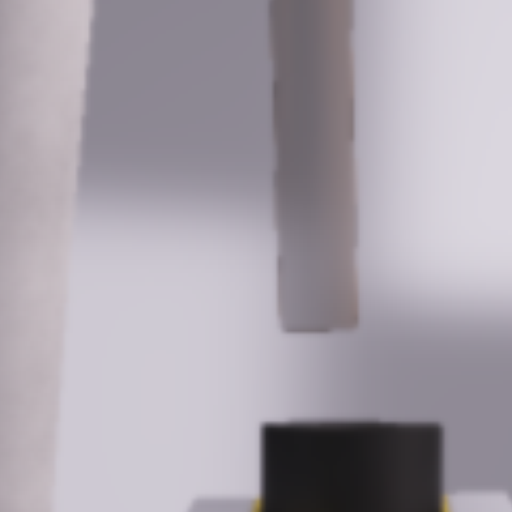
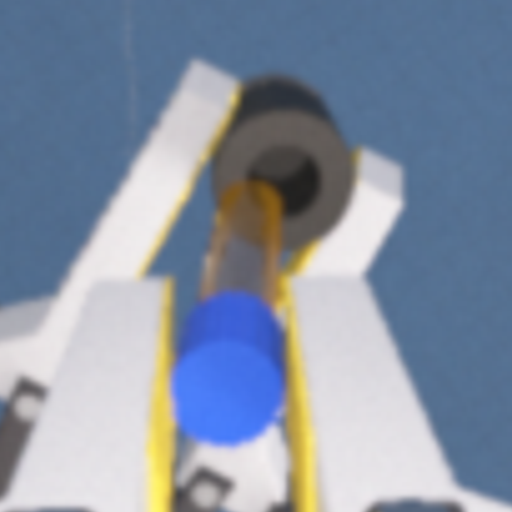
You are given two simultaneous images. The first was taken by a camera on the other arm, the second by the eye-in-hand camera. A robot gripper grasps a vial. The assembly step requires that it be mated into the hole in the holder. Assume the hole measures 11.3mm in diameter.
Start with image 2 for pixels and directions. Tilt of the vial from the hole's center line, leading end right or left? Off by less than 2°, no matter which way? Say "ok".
right
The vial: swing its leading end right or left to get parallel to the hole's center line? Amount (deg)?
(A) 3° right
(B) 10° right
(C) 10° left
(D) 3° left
D
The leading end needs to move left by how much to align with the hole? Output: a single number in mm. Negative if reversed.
-5
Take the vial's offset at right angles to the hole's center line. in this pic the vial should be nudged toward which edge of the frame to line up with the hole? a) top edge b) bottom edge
a
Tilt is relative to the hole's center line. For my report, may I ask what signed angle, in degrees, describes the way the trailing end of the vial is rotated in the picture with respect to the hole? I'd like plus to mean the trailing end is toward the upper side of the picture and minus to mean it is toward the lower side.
-3°
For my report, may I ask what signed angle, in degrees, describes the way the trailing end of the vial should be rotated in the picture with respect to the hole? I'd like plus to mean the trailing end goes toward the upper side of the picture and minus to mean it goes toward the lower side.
+3°
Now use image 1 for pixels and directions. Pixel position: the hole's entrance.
(352, 422)
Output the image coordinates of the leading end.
(318, 331)
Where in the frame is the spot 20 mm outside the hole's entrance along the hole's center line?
(353, 254)
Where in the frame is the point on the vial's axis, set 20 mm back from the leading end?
(314, 155)
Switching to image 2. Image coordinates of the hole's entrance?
(284, 181)
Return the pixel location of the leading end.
(249, 209)
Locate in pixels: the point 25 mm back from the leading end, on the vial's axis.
(242, 264)
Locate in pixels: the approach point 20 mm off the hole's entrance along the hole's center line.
(291, 212)
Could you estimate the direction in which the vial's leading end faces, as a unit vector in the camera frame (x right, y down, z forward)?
[0.02, -0.24, 0.97]
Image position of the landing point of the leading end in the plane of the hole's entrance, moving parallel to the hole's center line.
(247, 193)
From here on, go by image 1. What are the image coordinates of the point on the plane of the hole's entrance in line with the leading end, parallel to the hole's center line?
(318, 423)
